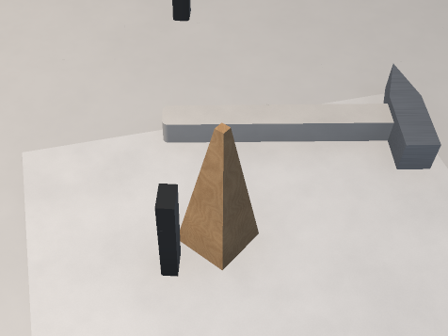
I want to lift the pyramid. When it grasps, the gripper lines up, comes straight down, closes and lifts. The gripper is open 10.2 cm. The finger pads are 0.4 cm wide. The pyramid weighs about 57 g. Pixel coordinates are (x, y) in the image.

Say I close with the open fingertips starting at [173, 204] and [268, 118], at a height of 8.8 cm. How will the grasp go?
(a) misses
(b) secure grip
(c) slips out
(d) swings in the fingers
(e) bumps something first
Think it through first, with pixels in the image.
Way in: clear.
The fingers overlap it by 2.5 cm from their tips.
Width at the pads: 1.5 cm
Once gripped, the pads press on it about 10° from head-on.
Weight: about 57 g
Center of mass: [219, 209], 0.3 cm horizontally from the middle of where it's gripped
The pads can hold that.
Answer: b
